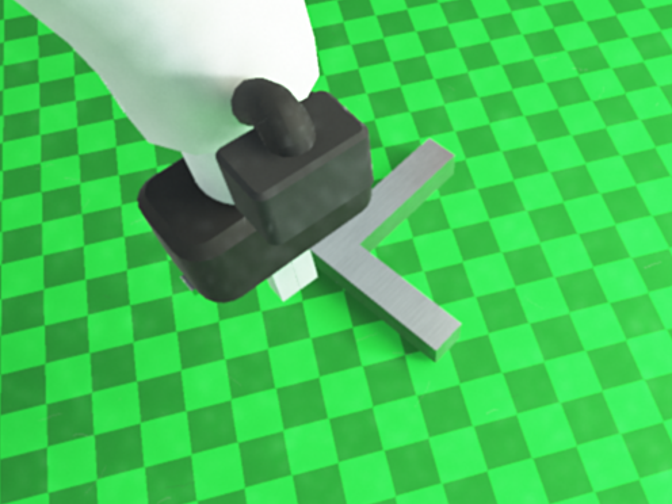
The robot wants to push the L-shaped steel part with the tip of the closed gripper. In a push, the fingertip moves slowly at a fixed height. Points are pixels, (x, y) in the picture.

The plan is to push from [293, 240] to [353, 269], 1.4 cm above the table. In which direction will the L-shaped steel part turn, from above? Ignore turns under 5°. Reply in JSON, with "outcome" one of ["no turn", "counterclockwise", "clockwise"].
{"outcome": "counterclockwise"}
